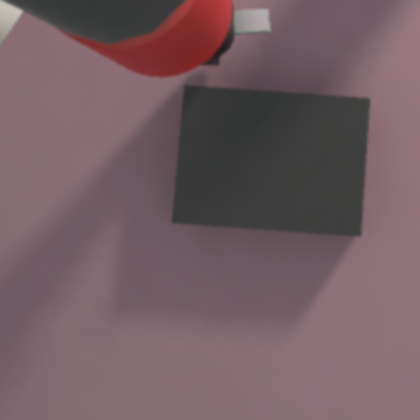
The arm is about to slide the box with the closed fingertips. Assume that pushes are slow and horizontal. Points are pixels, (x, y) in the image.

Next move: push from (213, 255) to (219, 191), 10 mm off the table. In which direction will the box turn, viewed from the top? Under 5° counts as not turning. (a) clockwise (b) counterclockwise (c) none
a
